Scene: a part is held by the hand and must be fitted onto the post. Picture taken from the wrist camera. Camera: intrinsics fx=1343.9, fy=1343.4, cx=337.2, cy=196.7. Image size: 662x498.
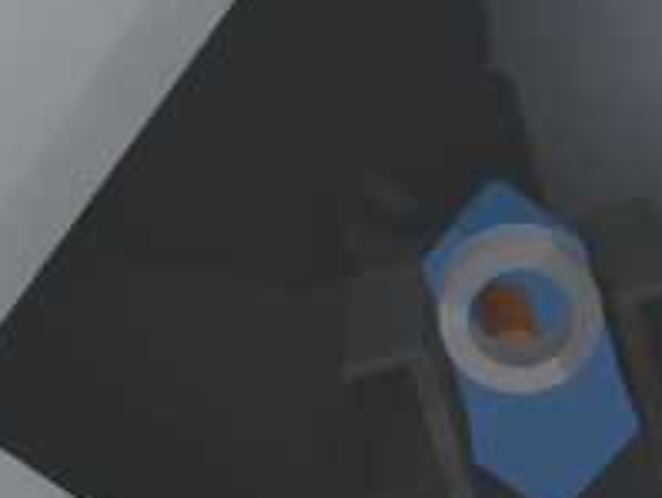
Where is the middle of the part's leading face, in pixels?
(516, 295)
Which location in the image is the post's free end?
(515, 354)
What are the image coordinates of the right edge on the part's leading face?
(593, 279)
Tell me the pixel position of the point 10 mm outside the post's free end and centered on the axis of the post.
(521, 382)
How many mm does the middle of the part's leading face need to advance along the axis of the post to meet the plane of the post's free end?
20.2 mm
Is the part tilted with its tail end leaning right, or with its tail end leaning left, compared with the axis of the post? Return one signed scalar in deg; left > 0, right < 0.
1.5
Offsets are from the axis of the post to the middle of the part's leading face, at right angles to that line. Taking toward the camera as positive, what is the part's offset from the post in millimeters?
17.3 mm
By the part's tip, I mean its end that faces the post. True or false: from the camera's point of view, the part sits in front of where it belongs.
True
